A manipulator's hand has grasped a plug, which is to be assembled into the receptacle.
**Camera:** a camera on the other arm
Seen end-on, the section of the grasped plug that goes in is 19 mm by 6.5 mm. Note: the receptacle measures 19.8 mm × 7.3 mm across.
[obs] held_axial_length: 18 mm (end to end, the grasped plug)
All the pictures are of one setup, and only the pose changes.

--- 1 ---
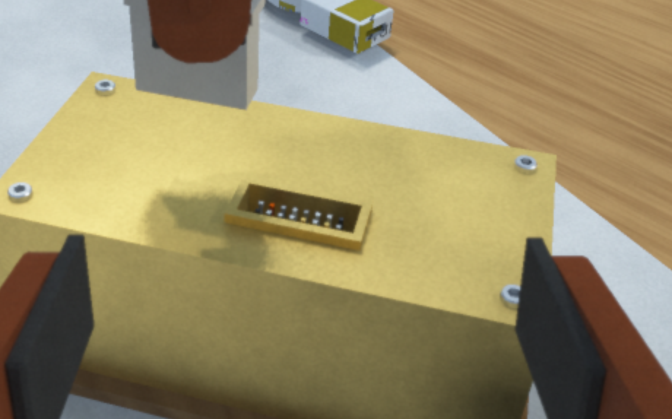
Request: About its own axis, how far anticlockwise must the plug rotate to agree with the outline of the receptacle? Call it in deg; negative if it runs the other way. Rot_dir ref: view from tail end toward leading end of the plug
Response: 0
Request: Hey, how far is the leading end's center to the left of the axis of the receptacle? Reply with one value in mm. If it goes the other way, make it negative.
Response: +17
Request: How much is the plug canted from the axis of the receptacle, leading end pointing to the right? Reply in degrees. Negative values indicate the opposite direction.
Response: 0
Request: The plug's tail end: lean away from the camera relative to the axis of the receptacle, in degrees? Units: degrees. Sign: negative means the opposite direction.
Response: 0
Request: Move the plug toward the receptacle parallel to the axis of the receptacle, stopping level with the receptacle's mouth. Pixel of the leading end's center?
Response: [199, 165]

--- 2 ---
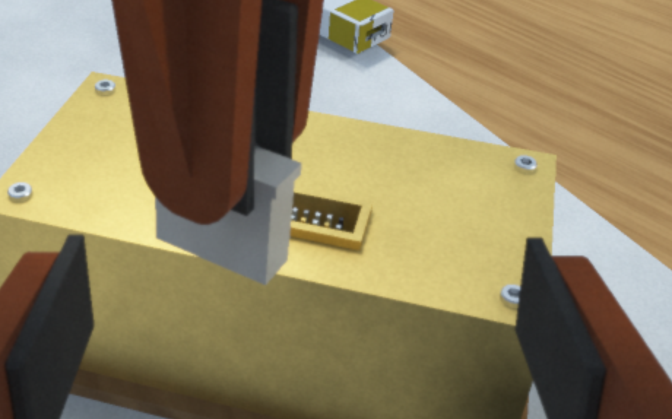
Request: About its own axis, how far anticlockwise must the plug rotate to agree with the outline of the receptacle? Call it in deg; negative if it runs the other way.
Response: +14
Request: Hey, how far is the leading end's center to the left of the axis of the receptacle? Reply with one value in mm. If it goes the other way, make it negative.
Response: +12
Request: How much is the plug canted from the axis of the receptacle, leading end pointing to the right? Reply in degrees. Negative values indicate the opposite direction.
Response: -2
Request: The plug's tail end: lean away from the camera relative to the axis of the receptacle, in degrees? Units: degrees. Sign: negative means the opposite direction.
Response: +4
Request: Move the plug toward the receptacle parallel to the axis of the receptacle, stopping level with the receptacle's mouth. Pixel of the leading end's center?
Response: [221, 274]

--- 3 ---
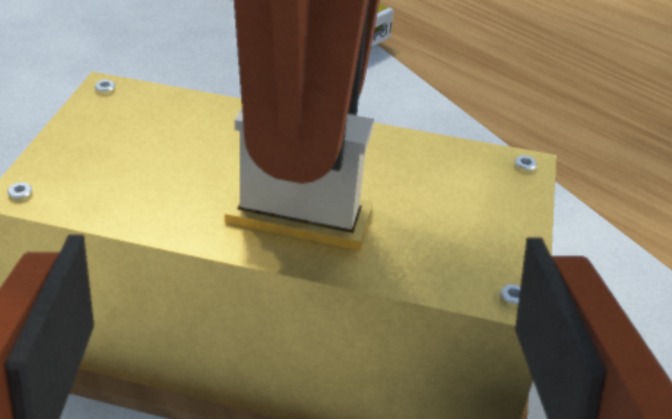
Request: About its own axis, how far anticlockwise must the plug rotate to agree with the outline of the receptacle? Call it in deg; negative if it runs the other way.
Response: 0
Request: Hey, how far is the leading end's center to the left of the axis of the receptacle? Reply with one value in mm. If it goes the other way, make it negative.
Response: 0
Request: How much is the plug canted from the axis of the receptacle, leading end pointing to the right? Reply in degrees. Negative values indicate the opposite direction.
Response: 0
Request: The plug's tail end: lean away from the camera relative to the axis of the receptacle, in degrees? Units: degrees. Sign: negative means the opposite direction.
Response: 0
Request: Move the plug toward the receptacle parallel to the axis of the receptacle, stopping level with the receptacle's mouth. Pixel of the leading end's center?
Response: [299, 207]

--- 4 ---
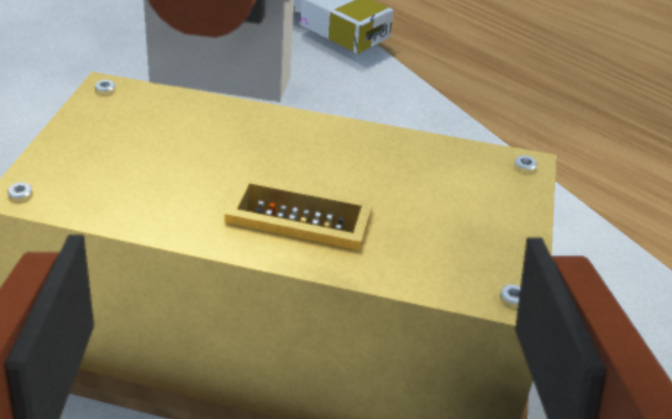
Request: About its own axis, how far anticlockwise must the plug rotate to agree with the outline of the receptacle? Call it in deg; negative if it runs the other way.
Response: -3
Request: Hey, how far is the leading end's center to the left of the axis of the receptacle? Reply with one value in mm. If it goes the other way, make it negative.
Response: +13
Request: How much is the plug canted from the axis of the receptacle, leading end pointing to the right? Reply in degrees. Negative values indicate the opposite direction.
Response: 0
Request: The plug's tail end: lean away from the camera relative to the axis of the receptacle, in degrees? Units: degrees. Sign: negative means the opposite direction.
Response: 0
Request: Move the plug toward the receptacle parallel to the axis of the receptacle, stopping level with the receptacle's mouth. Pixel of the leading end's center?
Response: [221, 227]

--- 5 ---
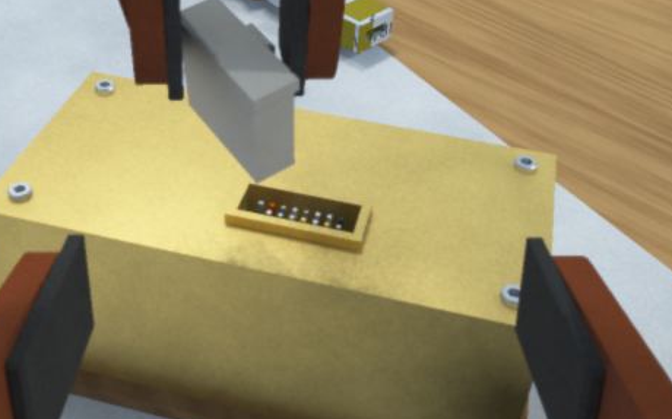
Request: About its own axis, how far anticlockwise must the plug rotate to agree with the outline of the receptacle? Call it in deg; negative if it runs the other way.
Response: +40
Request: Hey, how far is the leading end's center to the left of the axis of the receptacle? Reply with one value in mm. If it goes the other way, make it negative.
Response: +10
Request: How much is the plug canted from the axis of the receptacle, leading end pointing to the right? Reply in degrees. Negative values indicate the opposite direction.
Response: +2
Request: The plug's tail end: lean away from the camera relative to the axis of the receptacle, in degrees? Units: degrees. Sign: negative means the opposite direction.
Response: -12
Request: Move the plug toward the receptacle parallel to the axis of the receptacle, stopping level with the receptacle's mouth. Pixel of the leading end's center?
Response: [239, 229]

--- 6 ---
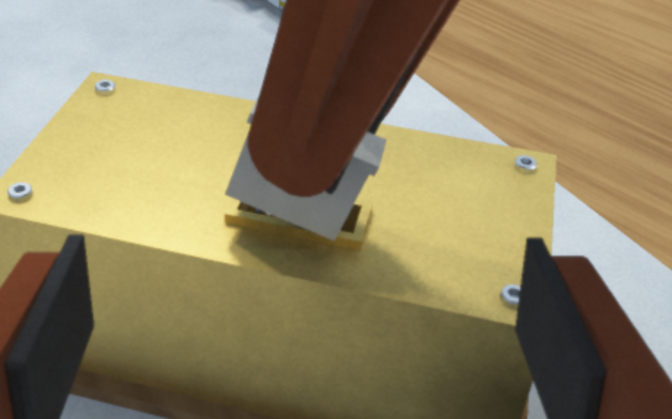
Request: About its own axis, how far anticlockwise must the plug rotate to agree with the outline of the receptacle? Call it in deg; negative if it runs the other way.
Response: -1
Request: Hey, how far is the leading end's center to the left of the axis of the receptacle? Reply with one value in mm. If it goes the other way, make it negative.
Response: +3
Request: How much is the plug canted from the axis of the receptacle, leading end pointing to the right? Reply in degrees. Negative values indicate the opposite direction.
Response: -16
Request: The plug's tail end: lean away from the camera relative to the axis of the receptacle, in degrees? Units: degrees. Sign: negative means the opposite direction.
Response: -4
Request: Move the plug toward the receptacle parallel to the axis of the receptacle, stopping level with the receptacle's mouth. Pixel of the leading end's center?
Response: [283, 219]

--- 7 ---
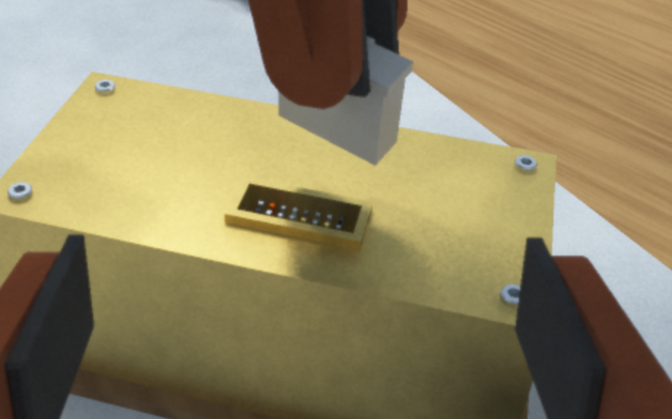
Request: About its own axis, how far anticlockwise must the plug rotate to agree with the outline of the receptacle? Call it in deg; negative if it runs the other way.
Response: +21
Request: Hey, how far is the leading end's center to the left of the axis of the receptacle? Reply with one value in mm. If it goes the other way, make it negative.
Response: -5
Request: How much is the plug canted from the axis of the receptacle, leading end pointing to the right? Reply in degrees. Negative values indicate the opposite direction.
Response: +1
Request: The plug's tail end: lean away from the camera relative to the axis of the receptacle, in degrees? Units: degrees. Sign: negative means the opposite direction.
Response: -10
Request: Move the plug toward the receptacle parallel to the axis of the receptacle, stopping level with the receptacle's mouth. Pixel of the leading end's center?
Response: [332, 185]

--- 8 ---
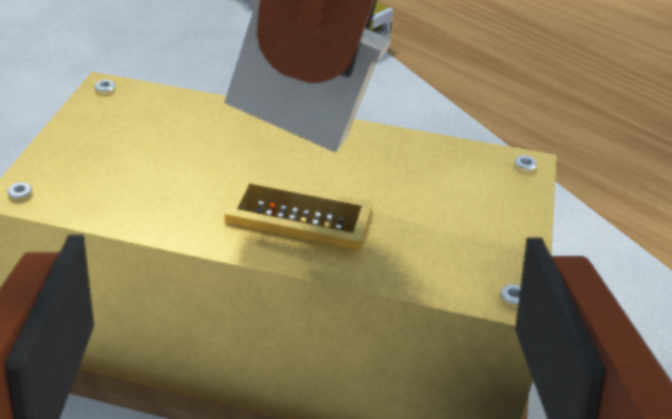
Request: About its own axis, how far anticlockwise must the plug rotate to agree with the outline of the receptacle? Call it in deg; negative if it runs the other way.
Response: +6
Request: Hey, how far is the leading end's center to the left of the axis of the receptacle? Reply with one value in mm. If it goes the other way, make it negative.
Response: +3
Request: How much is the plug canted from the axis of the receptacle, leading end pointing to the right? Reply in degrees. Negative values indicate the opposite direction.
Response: -15
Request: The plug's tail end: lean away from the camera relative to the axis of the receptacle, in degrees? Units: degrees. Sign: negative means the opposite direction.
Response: +10
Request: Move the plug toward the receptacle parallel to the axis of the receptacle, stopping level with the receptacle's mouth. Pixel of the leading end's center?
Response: [282, 204]
